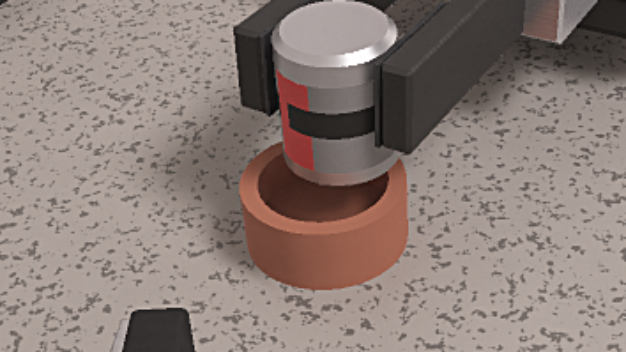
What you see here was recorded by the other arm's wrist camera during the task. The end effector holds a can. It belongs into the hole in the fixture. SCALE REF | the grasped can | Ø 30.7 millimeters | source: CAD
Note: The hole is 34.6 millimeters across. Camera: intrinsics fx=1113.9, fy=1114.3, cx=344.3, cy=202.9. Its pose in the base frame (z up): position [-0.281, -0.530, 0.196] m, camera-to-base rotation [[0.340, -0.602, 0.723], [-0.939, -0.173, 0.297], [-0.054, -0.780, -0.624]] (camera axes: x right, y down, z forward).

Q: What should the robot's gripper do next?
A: Move the can 6 mm to the left and 5 mm toward the viewer. Then guide it straight in.

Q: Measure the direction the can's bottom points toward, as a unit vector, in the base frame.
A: [0.00, 0.00, -1.00]

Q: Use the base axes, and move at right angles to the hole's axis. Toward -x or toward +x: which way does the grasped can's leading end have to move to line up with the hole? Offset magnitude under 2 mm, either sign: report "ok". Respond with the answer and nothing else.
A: -x

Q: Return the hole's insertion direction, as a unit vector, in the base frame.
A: [0.00, 0.00, -1.00]
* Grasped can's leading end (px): (342, 155)
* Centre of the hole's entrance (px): (323, 180)
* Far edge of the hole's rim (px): (320, 142)
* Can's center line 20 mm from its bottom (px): (338, 91)
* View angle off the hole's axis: 53 degrees
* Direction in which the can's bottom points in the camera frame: [0.05, 0.78, 0.62]
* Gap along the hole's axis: 4 mm
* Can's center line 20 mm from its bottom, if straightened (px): (338, 91)
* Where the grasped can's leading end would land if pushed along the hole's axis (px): (343, 167)
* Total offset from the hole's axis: 8 mm
